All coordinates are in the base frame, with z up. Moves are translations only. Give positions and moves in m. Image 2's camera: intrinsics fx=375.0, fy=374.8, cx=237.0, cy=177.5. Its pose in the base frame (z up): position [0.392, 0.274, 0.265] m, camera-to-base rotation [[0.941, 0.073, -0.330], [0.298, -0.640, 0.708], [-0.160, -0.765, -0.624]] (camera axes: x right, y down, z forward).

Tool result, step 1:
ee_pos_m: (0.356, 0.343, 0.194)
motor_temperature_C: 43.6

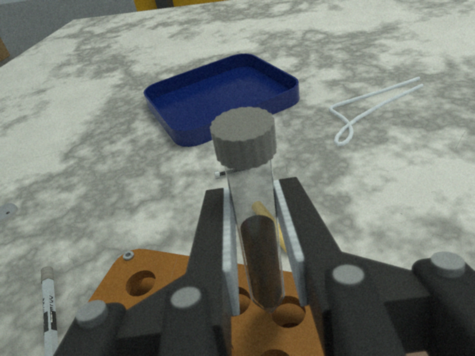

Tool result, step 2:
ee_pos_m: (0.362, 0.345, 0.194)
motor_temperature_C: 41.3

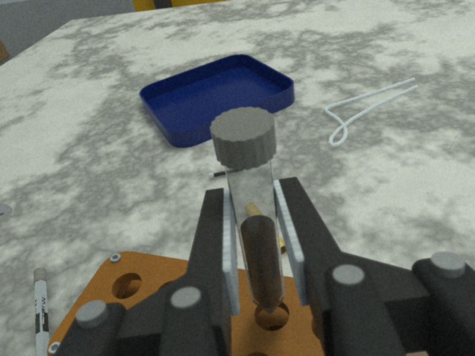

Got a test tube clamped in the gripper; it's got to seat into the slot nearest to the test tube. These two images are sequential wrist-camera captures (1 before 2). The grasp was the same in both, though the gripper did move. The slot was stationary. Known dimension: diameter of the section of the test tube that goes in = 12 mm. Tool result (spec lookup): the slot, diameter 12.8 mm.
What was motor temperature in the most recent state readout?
41.3 C
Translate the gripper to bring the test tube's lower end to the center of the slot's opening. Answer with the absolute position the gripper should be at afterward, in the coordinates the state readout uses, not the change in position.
(0.363, 0.344, 0.193)
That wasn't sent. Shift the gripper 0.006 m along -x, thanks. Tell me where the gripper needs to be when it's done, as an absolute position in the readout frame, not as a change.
(0.356, 0.345, 0.194)
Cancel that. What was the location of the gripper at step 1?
(0.356, 0.343, 0.194)
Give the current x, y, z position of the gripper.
(0.362, 0.345, 0.194)
